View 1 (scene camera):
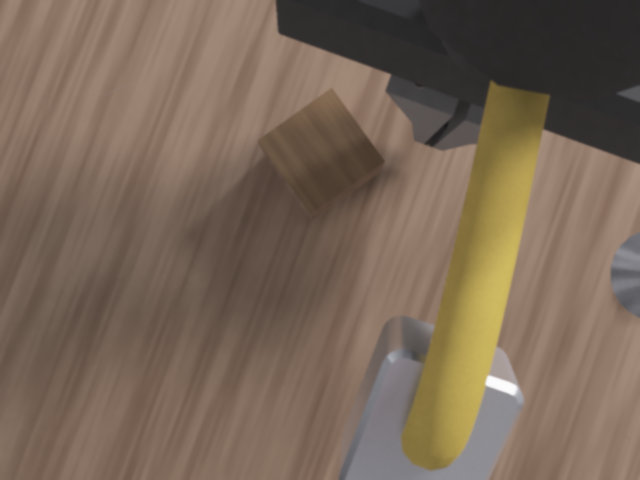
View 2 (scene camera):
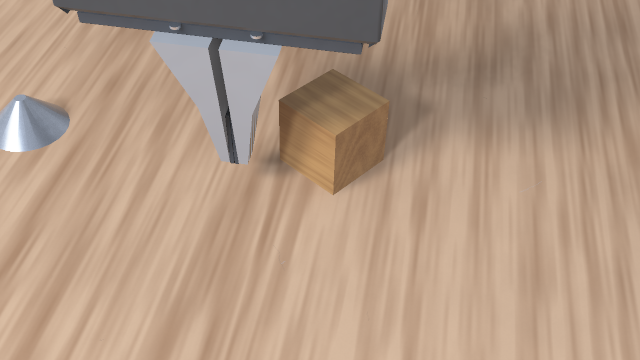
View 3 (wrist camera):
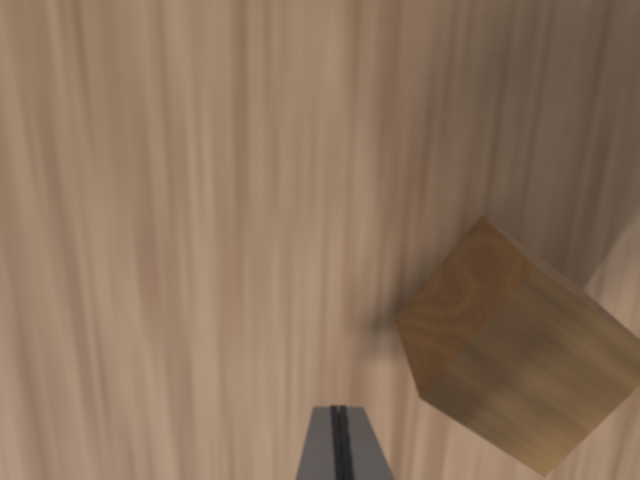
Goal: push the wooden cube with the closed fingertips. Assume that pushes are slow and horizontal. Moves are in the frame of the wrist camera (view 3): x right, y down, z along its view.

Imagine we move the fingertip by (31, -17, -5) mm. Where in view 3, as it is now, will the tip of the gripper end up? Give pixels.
(454, 359)

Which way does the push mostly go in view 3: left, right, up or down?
right

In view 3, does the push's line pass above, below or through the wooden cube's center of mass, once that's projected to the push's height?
Through it

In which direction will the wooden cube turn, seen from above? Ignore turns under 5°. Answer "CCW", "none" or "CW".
none
